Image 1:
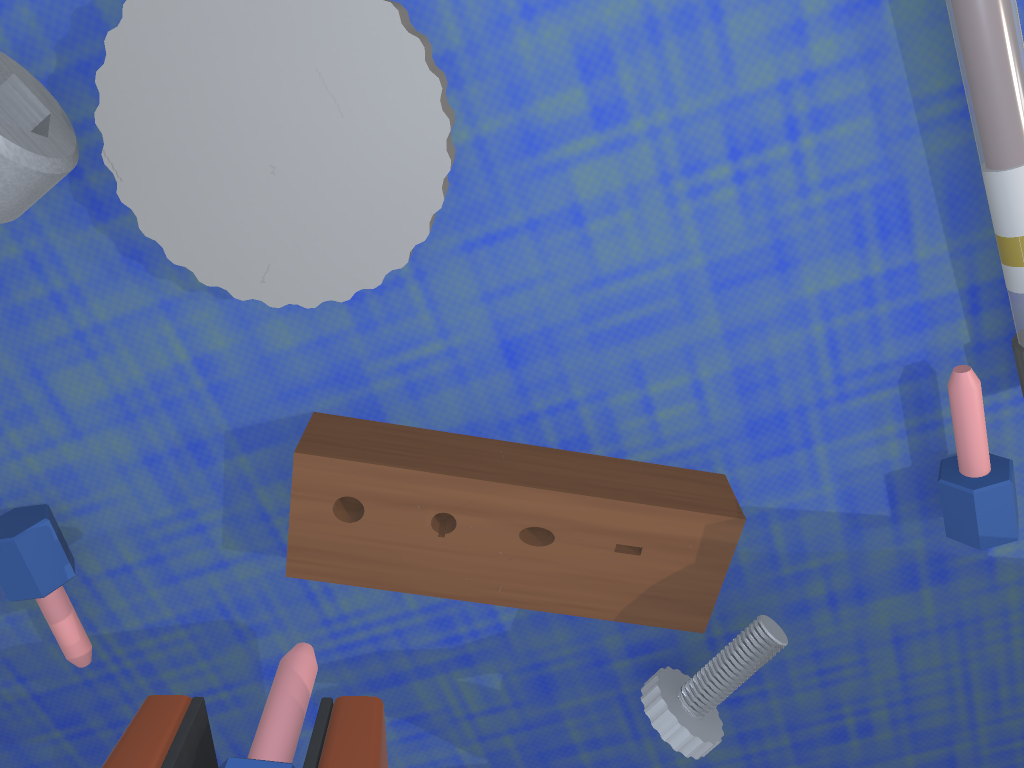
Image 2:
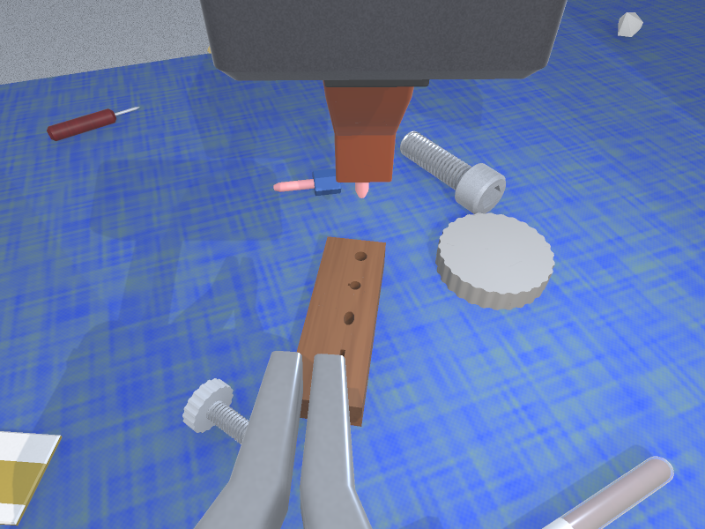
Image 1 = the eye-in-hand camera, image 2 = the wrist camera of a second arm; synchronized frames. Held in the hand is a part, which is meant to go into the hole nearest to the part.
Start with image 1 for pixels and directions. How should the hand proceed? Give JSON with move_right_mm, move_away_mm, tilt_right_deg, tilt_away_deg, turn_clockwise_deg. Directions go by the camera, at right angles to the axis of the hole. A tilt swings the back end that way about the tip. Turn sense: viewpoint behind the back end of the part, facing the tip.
{"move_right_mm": 0.0, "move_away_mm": 0.0, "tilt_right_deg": -1, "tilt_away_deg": 0, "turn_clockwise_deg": 0}
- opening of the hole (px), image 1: (348, 509)
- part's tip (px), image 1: (303, 650)
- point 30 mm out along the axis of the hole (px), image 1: (311, 624)
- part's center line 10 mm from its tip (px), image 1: (286, 706)
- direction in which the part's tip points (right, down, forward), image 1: [-0.01, -0.43, 0.90]
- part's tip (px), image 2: (361, 195)
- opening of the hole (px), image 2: (360, 256)
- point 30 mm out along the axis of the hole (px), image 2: (361, 205)
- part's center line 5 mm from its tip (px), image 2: (361, 185)
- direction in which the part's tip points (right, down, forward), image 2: [0.00, 0.67, 0.74]
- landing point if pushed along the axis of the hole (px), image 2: (360, 256)
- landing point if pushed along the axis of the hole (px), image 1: (348, 510)
